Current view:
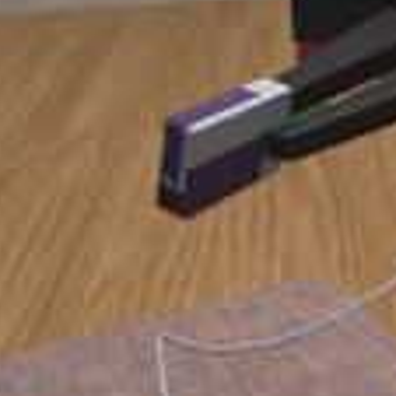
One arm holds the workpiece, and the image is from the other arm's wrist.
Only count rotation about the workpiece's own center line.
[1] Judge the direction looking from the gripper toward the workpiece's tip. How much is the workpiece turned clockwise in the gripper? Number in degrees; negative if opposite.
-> -11
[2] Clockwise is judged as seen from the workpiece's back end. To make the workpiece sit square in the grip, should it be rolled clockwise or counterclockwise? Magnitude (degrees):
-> clockwise, 11°
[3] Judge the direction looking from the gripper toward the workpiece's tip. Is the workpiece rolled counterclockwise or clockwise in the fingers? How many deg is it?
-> counterclockwise, 11°
